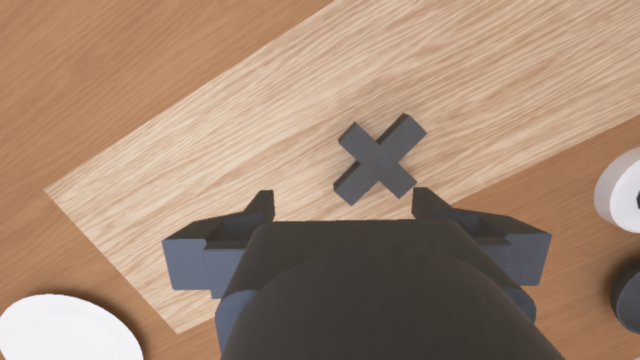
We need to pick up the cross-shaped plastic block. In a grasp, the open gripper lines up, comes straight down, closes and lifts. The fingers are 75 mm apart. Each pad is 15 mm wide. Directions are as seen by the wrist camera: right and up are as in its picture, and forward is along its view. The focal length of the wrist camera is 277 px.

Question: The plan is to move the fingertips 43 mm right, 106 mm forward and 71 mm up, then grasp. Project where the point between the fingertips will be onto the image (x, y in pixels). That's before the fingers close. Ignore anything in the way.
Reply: (379, 115)

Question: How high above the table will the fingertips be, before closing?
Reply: 12 mm

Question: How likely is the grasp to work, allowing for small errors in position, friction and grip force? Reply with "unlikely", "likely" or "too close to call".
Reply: unlikely
